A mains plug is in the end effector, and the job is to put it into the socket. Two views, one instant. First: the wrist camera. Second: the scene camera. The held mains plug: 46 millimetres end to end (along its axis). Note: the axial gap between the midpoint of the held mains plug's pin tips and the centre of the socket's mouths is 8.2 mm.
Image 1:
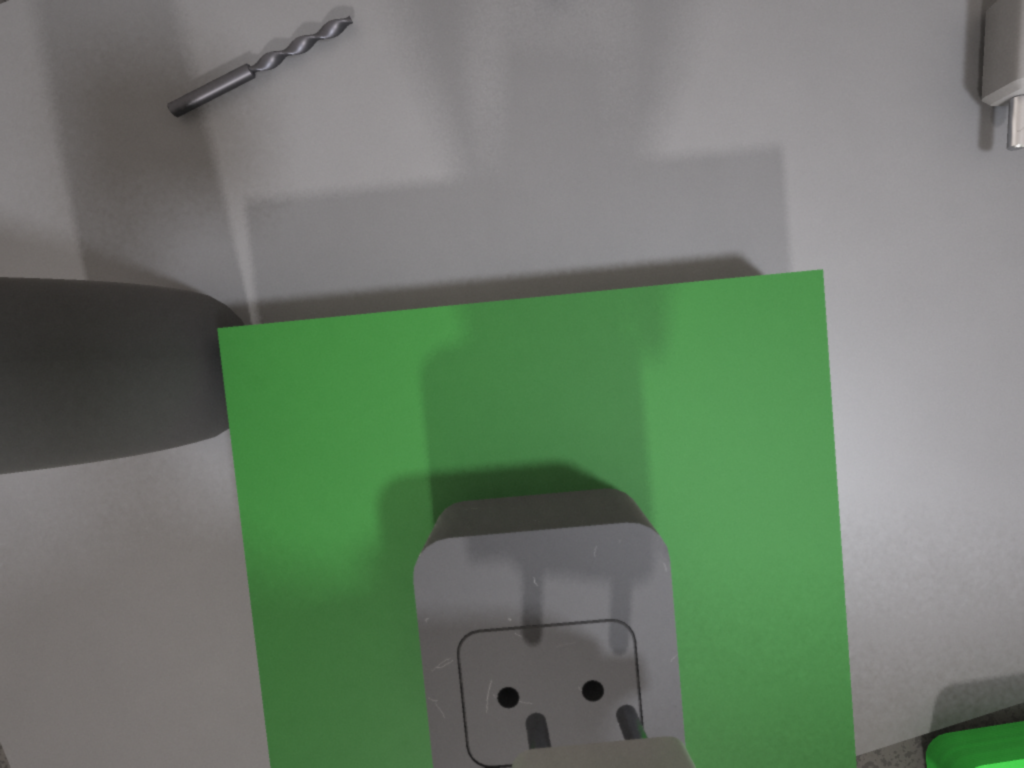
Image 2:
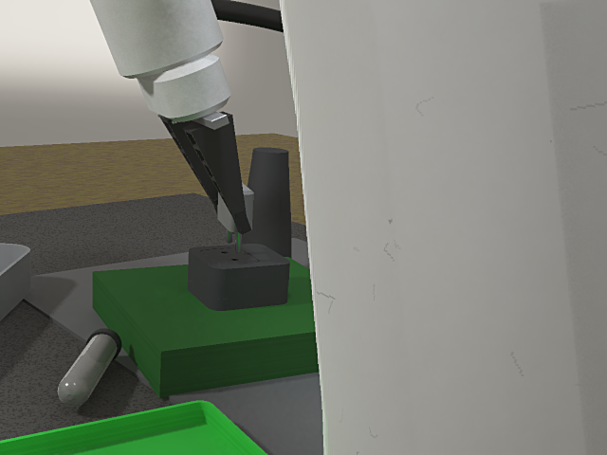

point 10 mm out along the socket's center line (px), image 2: (230, 242)
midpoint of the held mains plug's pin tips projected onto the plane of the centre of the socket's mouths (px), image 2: (232, 258)
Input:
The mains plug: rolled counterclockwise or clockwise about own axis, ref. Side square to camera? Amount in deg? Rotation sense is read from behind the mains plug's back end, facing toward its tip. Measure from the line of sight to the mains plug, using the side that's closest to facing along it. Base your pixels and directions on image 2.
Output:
20.4° counterclockwise
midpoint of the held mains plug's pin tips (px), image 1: (580, 716)
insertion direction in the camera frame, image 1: [0.02, -0.05, 1.00]
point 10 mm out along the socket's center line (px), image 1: (552, 724)
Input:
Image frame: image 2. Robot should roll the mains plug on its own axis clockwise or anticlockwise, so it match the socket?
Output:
anticlockwise
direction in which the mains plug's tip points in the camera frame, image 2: [-0.07, 0.94, 0.34]
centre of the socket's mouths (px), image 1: (550, 694)
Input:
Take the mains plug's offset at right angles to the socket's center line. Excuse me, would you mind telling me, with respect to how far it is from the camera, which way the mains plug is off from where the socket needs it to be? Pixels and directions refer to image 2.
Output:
Too near the camera
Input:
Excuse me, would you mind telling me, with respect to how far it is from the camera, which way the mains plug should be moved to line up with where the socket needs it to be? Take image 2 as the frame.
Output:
Farther from the camera
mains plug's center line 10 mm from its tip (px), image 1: (591, 754)
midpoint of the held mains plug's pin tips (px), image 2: (233, 247)
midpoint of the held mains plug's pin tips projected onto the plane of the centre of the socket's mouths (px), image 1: (577, 692)
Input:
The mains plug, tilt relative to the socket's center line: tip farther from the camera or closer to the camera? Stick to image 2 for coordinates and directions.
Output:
farther
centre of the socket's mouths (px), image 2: (229, 255)
